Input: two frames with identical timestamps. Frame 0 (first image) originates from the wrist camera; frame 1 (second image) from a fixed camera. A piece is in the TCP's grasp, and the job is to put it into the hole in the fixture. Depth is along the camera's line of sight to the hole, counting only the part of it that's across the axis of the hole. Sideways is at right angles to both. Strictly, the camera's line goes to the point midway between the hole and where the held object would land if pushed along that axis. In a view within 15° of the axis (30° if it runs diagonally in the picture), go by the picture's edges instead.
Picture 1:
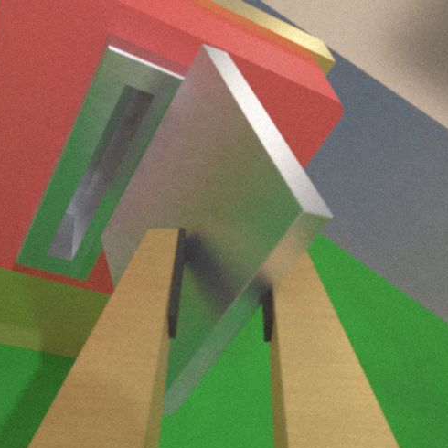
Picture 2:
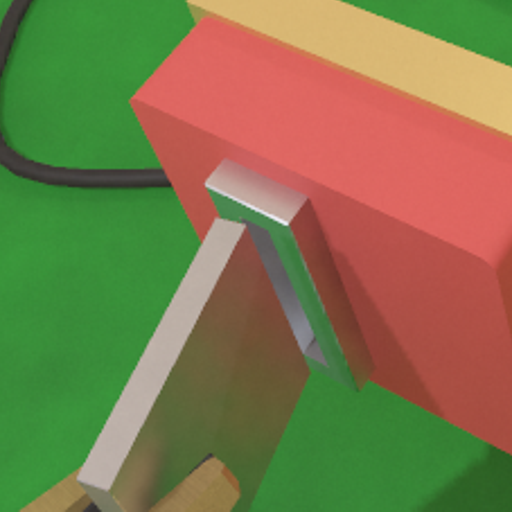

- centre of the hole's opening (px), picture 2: (286, 296)
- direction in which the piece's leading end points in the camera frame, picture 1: [-0.31, -0.69, 0.66]
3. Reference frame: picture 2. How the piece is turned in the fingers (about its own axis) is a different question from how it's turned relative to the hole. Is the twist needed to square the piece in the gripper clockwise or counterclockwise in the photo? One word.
counterclockwise
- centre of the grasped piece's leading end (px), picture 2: (267, 299)
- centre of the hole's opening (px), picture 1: (95, 182)
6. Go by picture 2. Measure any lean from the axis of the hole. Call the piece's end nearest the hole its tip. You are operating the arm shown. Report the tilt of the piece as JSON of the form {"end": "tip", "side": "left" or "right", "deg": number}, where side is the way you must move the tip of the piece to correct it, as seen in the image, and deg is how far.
{"end": "tip", "side": "right", "deg": 10}
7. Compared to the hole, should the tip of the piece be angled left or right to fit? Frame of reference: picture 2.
Right.
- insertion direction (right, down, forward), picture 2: [0.51, -0.68, 0.53]
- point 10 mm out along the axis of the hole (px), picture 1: (94, 207)
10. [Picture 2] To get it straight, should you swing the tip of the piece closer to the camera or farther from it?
closer
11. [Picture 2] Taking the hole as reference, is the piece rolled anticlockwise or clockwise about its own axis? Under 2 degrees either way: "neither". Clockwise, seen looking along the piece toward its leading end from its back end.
neither
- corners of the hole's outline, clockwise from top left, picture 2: (238, 216), (268, 230), (328, 367), (302, 353)
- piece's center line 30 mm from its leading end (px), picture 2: (197, 443)
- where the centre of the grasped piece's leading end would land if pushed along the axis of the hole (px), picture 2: (294, 262)
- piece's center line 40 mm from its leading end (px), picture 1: (210, 285)
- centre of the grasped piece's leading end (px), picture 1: (157, 153)
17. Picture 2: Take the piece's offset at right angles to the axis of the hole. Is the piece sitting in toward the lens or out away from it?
in
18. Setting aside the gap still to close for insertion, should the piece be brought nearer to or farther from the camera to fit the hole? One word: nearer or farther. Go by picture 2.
farther
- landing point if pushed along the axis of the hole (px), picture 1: (155, 131)
